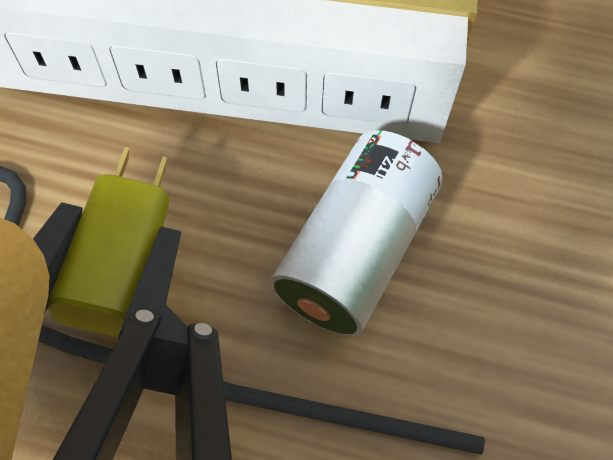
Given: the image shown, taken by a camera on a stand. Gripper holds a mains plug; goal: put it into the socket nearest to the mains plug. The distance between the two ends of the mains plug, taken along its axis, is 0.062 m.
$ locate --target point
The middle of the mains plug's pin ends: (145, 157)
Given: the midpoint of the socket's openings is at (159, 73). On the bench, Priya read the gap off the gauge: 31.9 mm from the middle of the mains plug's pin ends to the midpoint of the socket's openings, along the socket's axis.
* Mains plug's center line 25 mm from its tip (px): (125, 216)
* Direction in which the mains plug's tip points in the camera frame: [0.13, -0.80, 0.58]
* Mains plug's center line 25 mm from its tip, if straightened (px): (127, 223)
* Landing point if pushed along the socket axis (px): (167, 81)
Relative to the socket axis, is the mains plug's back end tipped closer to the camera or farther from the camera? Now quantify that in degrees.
9° closer
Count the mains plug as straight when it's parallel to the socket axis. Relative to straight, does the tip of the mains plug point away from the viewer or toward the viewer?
away
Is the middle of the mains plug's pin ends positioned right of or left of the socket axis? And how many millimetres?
3.4 mm right
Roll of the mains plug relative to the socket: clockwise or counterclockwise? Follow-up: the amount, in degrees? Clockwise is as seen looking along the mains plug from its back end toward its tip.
11° clockwise
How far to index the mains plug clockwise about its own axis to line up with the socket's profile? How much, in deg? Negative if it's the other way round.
-11
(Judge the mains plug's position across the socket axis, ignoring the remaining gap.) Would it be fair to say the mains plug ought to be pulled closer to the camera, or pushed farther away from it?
pulled
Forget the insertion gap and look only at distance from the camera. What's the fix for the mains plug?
Move it toward the camera.
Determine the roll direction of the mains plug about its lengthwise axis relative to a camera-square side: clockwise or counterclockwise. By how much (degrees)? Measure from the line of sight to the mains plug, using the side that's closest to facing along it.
9° counterclockwise
